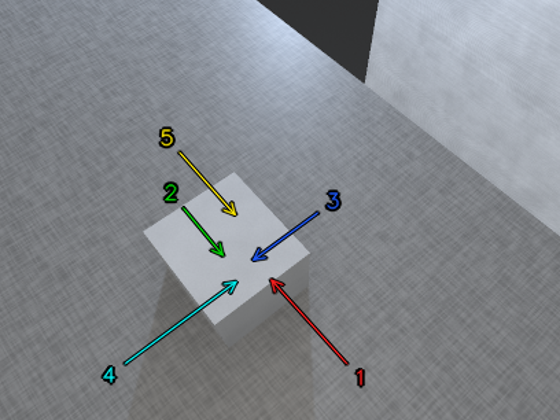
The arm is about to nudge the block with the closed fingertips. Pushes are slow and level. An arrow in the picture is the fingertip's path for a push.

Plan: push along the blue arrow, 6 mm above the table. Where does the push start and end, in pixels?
From (317, 212) to (253, 259)

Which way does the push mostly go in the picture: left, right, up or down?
left

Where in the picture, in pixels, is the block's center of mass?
(231, 260)

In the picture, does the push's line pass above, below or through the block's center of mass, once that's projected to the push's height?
Through it

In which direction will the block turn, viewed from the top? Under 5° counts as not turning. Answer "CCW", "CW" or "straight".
straight
